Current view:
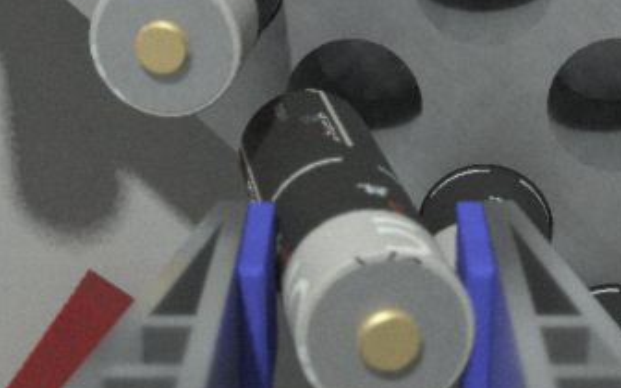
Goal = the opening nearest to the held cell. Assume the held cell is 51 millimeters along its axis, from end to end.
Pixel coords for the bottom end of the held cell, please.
[304, 153]
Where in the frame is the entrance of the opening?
[353, 105]
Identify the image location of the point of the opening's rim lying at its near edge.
[376, 43]
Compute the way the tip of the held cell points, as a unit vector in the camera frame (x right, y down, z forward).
[-0.16, -0.33, 0.93]
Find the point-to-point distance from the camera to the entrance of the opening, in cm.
17.8 cm
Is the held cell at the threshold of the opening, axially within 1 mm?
no
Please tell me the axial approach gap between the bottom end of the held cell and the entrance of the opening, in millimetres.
6 mm
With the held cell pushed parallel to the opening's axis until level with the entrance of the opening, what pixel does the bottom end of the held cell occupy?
[312, 134]
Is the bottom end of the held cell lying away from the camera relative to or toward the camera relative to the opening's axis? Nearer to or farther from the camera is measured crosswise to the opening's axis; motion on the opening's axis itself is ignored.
away
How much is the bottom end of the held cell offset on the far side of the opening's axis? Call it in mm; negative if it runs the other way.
5
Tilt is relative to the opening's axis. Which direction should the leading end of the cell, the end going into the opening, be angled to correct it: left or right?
right
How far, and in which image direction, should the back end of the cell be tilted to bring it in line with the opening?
13° to the left
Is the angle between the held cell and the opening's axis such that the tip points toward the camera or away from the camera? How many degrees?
away, 8°
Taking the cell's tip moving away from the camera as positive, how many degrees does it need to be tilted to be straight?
-8°
